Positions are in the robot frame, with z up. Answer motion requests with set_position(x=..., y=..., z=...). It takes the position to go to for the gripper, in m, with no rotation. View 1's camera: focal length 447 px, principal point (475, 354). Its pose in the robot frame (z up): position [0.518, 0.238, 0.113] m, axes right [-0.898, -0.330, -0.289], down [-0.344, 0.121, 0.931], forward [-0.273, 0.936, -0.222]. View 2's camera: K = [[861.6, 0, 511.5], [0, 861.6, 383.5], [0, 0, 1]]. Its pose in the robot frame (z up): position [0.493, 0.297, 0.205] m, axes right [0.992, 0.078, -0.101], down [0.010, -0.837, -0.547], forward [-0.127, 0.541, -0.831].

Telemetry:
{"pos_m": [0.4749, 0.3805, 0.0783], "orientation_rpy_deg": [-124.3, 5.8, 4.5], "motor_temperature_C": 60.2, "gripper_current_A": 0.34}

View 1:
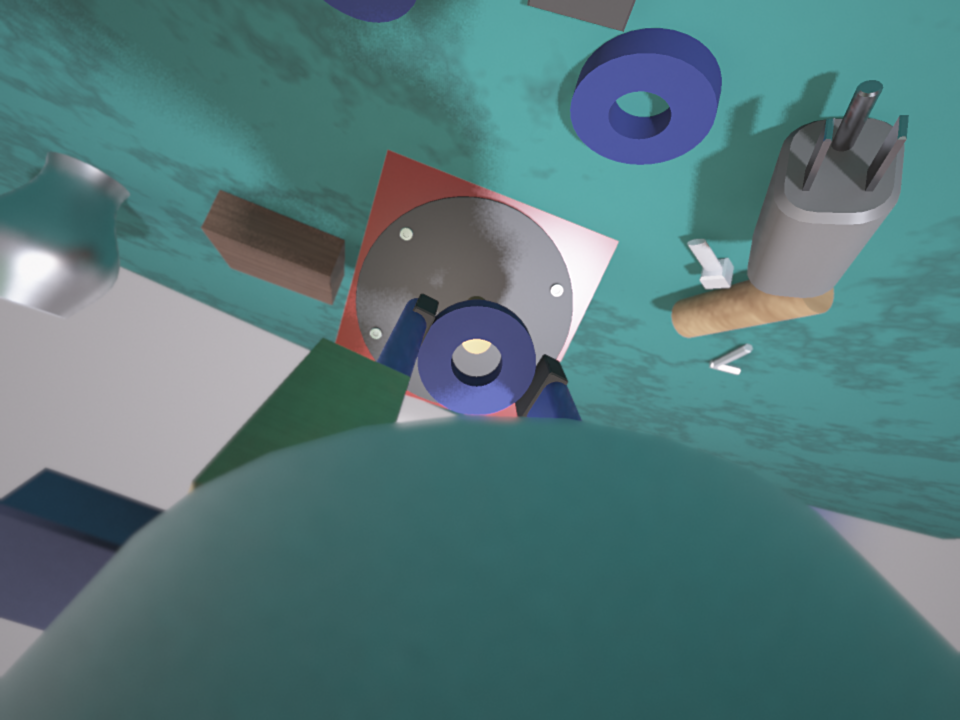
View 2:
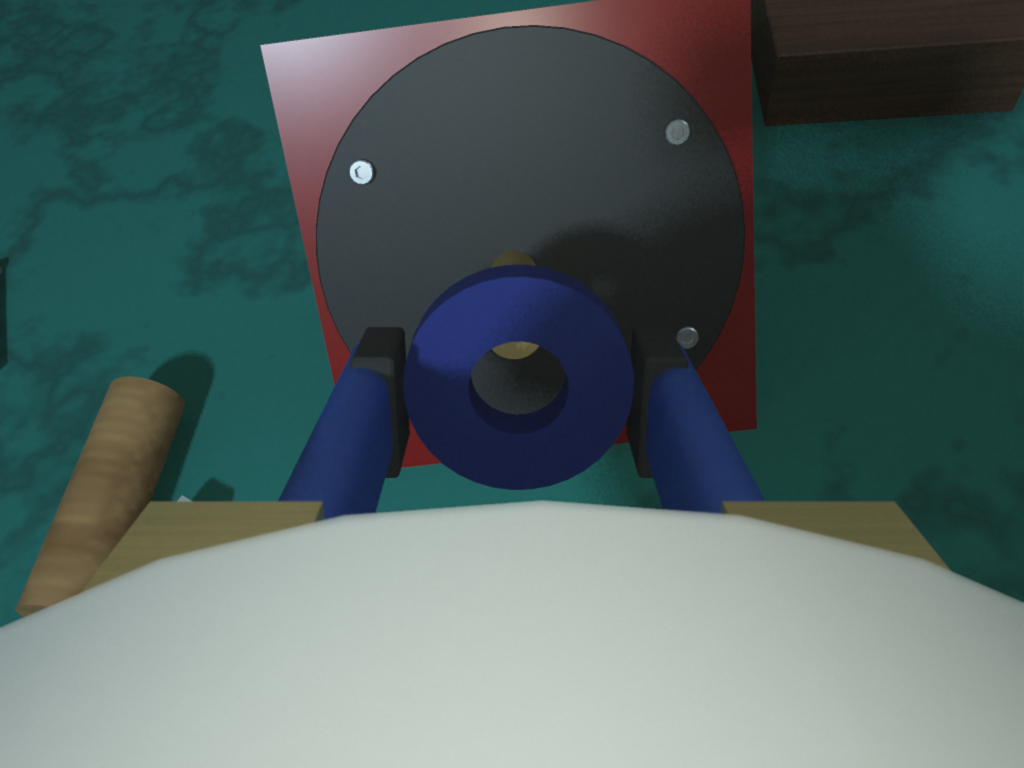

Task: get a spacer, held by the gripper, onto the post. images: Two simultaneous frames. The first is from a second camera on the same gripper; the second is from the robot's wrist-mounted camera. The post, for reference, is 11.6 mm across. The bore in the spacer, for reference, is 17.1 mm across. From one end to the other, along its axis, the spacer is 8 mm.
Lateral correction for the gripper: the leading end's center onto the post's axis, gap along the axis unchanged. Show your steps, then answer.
Now at [0.4749, 0.3805, 0.0783]
Move by [-0.0006, 0.0006, 0.0010]
x: 0.4749 - 0.0006 = 0.4743
y: 0.3805 + 0.0006 = 0.3811
z: 0.0783 + 0.0010 = 0.0793
Answer: set_position(x=0.4743, y=0.3811, z=0.0793)
